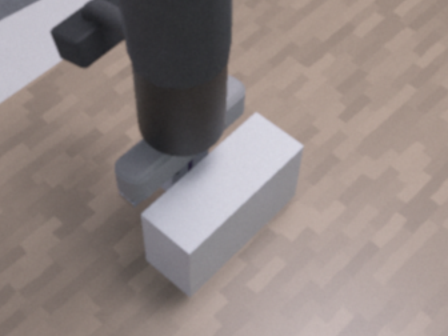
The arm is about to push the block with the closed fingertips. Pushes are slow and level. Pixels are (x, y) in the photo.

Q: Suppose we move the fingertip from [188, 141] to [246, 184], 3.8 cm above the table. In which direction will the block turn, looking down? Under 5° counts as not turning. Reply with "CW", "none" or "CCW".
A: CW
